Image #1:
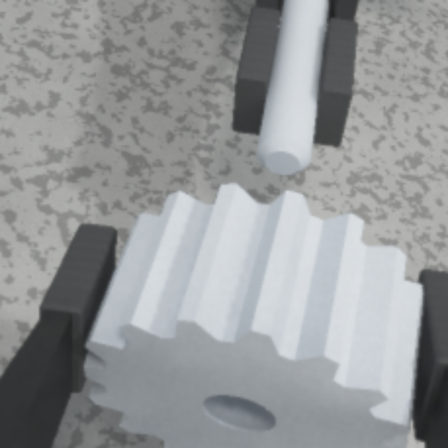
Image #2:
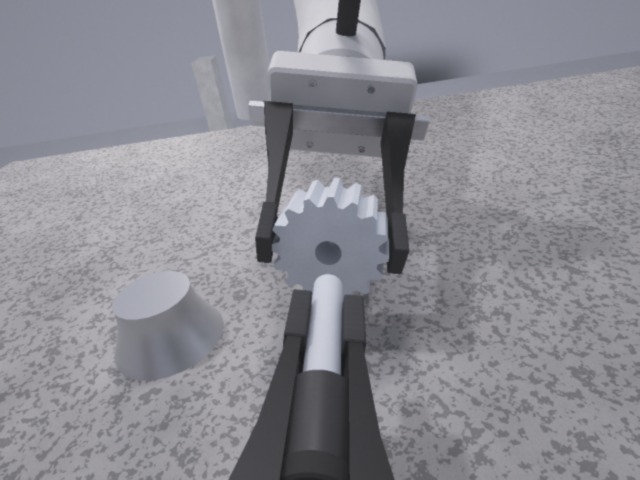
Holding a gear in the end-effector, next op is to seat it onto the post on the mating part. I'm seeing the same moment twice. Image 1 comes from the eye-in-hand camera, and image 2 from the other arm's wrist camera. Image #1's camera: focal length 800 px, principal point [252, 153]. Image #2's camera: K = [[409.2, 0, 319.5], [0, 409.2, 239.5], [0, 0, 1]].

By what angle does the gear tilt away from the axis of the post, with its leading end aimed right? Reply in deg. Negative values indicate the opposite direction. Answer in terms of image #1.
5
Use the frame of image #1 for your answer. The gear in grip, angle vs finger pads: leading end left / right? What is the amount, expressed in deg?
6° right
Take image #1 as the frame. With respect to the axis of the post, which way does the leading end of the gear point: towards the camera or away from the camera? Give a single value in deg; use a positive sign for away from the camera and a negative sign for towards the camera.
0
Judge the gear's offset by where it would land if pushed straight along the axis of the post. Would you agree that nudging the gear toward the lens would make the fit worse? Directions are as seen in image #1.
No
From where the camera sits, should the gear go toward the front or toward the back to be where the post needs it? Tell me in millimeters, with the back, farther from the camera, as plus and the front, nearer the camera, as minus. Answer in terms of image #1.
-2 mm
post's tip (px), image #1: [282, 163]
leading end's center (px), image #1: [270, 284]
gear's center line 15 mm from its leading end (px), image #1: [251, 361]
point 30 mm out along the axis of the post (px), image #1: [262, 296]
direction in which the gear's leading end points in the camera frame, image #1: [0.22, -0.72, 0.66]
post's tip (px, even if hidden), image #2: [328, 283]
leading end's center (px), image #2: [328, 253]
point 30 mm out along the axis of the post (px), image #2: [331, 246]
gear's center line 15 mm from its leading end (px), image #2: [332, 237]
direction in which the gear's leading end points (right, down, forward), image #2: [-0.14, 0.45, -0.88]
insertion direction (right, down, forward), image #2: [-0.06, 0.46, -0.89]
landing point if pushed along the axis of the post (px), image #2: [325, 287]
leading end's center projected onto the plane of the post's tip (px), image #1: [287, 169]
